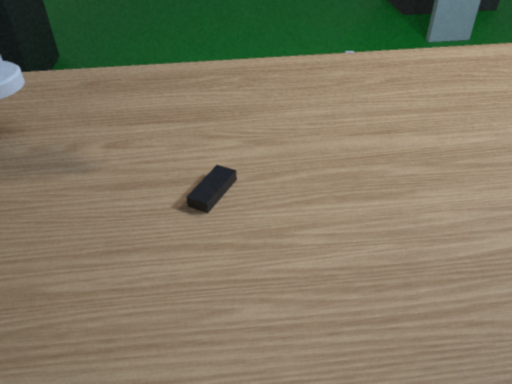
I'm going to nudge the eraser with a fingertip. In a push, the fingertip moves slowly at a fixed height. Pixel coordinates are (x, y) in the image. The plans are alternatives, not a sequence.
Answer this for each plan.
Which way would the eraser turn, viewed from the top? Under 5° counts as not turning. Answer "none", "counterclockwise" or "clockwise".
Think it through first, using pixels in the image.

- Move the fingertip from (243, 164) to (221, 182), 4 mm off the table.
Center of mass: (212, 187)
The line of the push goes through the center of mass.
That leaves almost no lever to turn it.
Answer: none

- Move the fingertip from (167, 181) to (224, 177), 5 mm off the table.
Center of mass: (212, 187)
Looking along the push, its line passes 16 mm left of the center of mass.
Pushing on the left turns it clockwise.
Answer: clockwise

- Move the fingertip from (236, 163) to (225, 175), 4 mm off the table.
Center of mass: (212, 187)
The line of the push goes through the center of mass.
That leaves almost no lever to turn it.
Answer: none

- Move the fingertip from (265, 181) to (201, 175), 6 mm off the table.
Center of mass: (212, 187)
Looking along the push, its line passes 17 mm right of the center of mass.
Pushing on the right turns it counterclockwise.
Answer: counterclockwise

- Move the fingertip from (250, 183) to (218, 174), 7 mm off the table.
Center of mass: (212, 187)
Looking along the push, its line passes 21 mm right of the center of mass.
Pushing on the right turns it counterclockwise.
Answer: counterclockwise

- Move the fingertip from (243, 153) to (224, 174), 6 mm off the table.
Center of mass: (212, 187)
The line of the push goes through the center of mass.
That leaves almost no lever to turn it.
Answer: none
